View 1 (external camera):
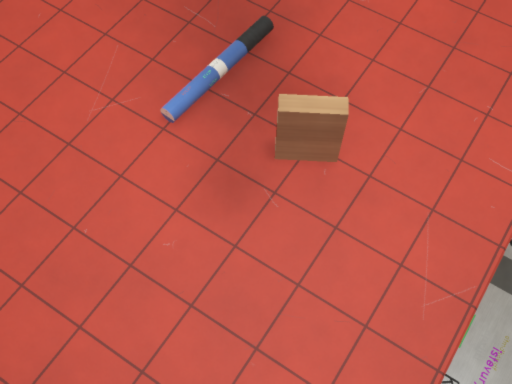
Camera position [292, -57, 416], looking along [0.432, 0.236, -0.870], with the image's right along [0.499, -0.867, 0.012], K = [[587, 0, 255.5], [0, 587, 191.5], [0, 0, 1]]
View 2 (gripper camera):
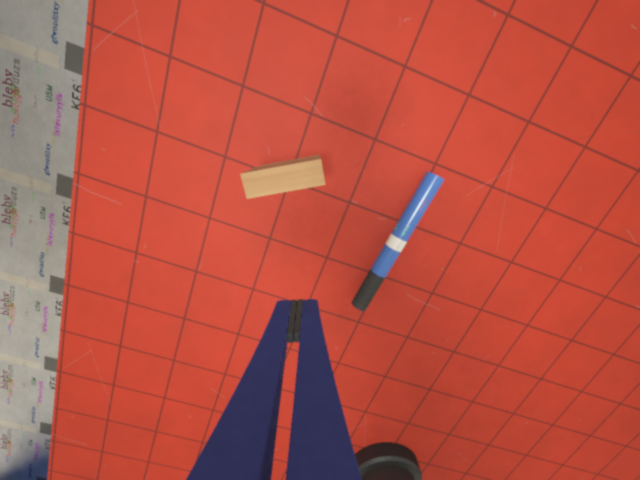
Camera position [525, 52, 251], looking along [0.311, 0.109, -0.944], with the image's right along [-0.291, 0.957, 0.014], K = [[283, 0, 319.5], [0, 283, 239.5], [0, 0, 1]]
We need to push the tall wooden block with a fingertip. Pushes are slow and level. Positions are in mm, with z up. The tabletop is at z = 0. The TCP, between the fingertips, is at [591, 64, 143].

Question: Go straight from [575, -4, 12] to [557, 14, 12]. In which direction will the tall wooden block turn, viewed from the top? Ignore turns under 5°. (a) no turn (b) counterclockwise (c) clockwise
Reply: c
